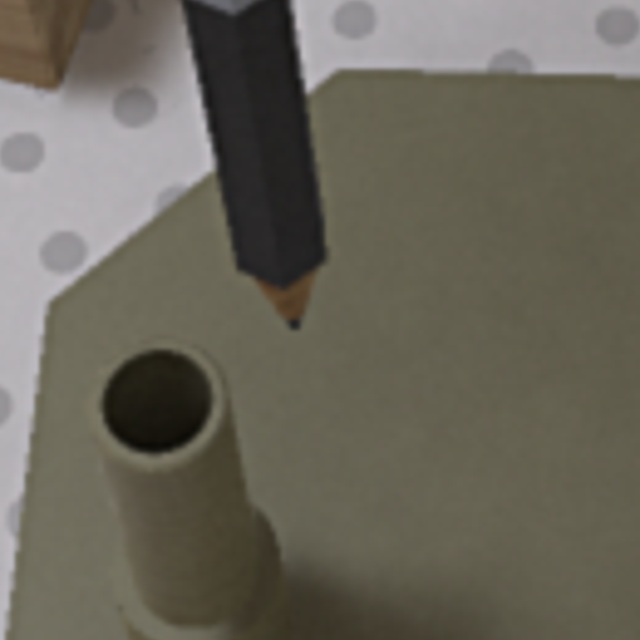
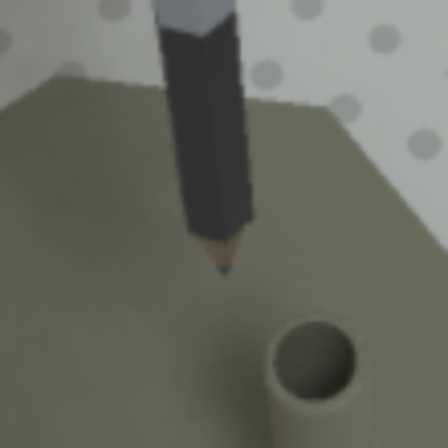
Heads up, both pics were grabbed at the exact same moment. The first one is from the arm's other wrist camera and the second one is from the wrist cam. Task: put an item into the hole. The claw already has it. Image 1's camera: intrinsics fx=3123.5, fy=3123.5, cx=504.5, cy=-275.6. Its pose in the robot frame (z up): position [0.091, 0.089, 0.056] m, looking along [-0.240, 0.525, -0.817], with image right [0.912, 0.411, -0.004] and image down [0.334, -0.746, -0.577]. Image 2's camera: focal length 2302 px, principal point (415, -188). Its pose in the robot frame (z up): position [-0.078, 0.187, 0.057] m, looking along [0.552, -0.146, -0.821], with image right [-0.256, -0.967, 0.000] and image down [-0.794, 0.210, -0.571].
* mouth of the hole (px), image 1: (157, 401)
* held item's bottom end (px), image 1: (295, 326)
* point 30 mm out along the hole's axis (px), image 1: (120, 245)
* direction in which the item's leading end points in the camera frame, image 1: [0.02, 0.56, 0.83]
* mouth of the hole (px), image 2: (315, 360)
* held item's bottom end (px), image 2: (224, 271)
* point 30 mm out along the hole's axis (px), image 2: (305, 251)
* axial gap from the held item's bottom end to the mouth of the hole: 8.1 mm
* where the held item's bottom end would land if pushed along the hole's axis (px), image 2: (229, 300)
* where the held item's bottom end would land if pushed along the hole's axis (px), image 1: (300, 365)
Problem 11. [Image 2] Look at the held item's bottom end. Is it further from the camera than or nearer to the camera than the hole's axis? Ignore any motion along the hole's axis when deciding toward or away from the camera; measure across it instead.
further
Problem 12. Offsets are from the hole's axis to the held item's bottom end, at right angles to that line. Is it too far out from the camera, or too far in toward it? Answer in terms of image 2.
Too far out from the camera, 8.8 mm.
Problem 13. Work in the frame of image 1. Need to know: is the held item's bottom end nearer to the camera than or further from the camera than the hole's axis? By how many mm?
further, 0.5 mm
